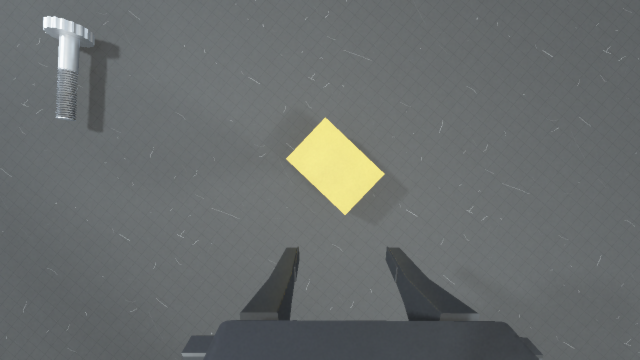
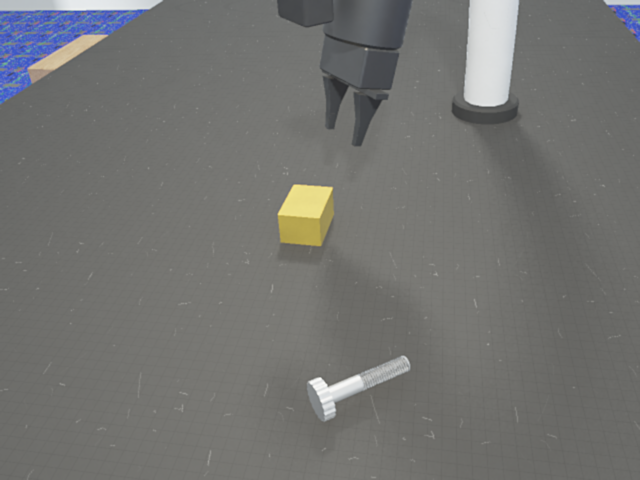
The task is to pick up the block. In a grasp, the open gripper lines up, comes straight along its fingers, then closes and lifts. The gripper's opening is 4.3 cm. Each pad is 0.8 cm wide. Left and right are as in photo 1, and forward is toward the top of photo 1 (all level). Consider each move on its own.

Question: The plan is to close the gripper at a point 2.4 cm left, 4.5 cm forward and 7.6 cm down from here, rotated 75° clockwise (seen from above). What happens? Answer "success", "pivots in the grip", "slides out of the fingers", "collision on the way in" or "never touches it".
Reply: slides out of the fingers

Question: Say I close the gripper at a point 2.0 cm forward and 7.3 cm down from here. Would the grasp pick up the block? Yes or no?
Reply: No

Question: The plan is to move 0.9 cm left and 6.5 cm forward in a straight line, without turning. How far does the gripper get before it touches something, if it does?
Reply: All the way

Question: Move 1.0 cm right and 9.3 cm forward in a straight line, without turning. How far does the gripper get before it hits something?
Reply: All the way
